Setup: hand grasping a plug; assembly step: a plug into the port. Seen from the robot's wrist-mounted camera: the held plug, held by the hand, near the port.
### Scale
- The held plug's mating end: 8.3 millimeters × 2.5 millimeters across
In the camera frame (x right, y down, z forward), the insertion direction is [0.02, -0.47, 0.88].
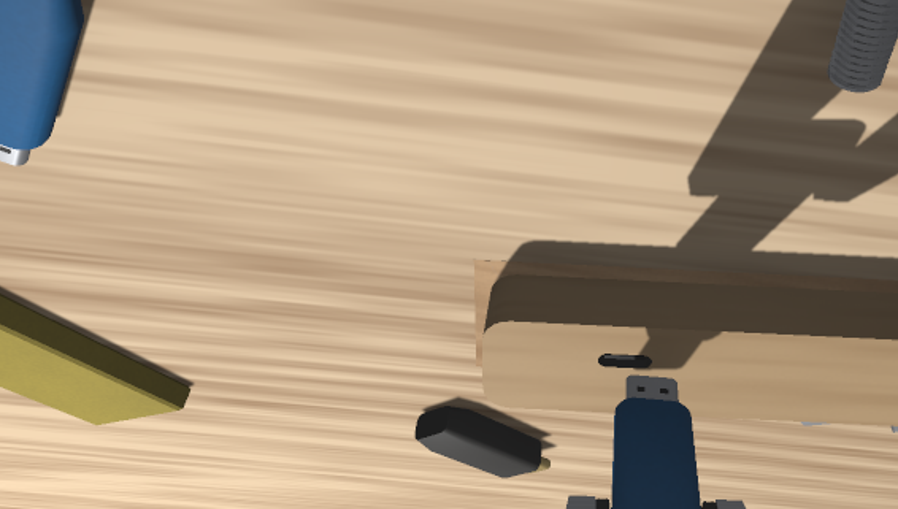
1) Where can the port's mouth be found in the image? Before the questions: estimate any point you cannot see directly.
(624, 361)

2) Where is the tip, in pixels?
(651, 381)

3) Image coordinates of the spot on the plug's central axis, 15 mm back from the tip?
(654, 456)

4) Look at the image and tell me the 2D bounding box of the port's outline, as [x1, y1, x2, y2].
[598, 353, 651, 368]

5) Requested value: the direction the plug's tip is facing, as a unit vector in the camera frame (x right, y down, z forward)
[0.09, -0.36, 0.93]

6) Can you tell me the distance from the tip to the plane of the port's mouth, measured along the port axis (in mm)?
1.7

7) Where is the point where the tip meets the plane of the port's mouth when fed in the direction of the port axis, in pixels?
(650, 373)

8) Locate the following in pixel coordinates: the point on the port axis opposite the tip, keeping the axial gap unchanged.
(625, 369)

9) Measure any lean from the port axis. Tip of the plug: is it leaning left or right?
Right.

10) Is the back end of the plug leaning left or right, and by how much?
Left, 3°

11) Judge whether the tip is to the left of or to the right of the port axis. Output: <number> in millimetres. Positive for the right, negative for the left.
4.0

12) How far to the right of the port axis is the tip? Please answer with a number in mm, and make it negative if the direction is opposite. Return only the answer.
4.0

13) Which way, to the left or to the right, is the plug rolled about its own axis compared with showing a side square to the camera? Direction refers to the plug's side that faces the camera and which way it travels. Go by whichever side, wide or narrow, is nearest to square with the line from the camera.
right

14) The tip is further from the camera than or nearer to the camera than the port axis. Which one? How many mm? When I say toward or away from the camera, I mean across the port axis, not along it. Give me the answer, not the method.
3.1 mm further

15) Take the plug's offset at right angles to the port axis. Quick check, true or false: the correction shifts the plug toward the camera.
True

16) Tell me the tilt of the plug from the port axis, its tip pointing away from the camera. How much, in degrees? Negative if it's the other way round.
8

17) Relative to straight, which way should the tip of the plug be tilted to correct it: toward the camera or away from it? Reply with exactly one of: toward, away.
toward
